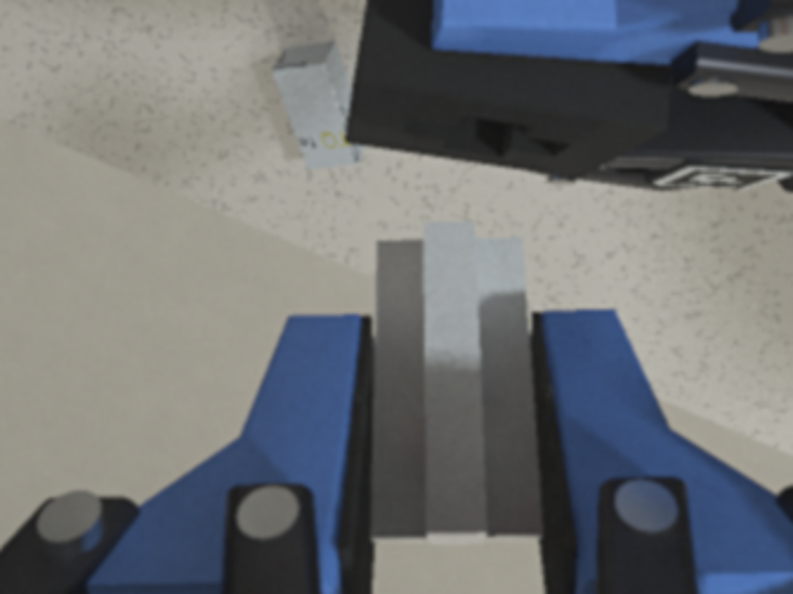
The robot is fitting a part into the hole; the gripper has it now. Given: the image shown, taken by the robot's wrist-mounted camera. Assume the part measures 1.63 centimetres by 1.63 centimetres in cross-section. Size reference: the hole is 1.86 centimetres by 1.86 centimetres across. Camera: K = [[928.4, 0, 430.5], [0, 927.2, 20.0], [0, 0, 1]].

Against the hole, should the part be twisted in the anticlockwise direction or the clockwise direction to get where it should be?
clockwise
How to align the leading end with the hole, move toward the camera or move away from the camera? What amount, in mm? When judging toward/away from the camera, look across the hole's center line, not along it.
Toward, 3 mm
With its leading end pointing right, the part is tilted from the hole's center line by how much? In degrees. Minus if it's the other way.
-8.4
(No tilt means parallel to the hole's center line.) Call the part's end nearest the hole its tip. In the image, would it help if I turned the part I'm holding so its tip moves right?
Yes
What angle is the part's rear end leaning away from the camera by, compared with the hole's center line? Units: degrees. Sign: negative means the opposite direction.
-12.9
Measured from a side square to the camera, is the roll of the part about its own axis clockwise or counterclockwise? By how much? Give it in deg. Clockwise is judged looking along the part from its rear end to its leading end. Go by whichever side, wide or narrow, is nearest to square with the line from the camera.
Clockwise, 0.1°
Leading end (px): (449, 246)
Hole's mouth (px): (484, 138)
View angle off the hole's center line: 77.5°
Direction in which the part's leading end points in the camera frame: [-0.01, -0.84, 0.53]
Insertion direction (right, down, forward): [0.13, -0.93, 0.33]
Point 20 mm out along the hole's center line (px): (463, 318)
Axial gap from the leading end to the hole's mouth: 12 mm
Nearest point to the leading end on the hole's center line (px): (472, 247)
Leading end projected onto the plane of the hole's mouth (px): (462, 140)
